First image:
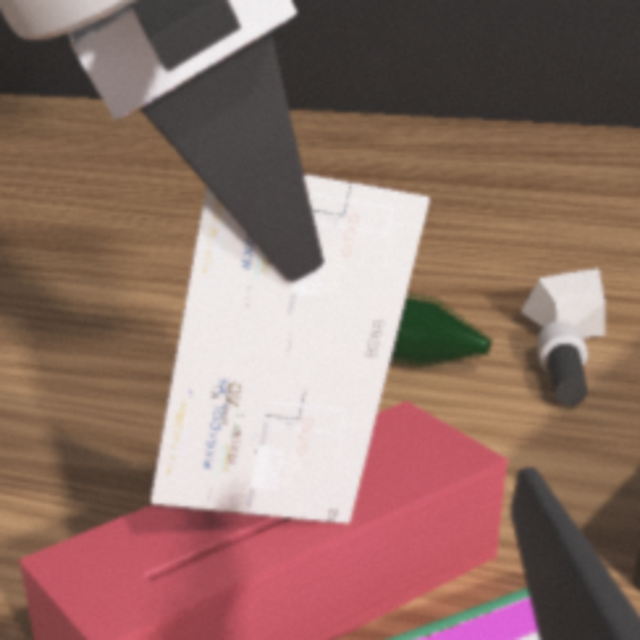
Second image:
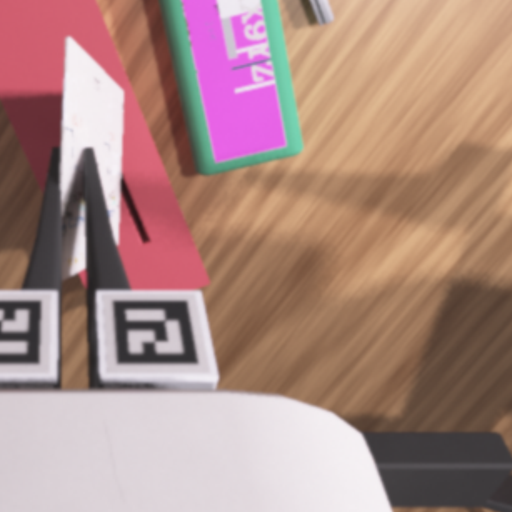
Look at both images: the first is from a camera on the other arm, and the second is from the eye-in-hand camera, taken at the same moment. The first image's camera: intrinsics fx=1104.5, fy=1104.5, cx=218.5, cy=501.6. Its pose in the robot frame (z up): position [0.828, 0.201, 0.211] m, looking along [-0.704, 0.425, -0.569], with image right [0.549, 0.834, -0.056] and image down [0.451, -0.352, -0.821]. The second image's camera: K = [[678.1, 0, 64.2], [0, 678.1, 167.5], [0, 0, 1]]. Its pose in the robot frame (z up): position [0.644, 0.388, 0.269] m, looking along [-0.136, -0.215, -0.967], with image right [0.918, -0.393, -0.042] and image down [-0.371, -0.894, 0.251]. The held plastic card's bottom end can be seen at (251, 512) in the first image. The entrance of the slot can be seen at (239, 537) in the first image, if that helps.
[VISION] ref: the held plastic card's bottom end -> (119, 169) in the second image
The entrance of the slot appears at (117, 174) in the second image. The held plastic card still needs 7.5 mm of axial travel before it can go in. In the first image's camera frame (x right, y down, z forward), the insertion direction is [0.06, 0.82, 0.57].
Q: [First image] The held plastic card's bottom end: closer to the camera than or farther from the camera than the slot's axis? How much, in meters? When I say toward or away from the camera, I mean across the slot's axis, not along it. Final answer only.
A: 0.0002 m farther
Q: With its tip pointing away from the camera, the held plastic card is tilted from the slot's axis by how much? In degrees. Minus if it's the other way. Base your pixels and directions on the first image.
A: -14
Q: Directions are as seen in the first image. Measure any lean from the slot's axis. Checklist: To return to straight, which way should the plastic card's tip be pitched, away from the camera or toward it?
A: The tip should be pitched 14° away from the camera.
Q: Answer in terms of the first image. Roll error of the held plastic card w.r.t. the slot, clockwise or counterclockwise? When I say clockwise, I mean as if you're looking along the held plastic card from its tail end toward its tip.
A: clockwise
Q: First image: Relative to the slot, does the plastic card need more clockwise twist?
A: No.
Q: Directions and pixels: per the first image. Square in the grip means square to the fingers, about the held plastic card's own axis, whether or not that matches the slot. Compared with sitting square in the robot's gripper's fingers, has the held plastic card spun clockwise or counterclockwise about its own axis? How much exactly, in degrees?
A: 2° clockwise
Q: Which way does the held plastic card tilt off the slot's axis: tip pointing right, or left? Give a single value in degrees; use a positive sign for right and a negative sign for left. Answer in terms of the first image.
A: -14
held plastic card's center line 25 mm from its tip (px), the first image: (271, 423)
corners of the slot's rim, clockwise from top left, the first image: (145, 574), (319, 497), (326, 502), (151, 580)
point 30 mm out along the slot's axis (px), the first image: (233, 441)
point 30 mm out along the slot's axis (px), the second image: (120, 199)
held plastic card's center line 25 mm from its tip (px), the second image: (107, 167)
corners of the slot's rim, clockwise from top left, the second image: (82, 103), (90, 100), (150, 241), (142, 244)
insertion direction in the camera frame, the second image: [0.04, -0.25, 0.97]
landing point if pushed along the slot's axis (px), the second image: (118, 164)
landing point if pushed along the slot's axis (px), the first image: (253, 536)
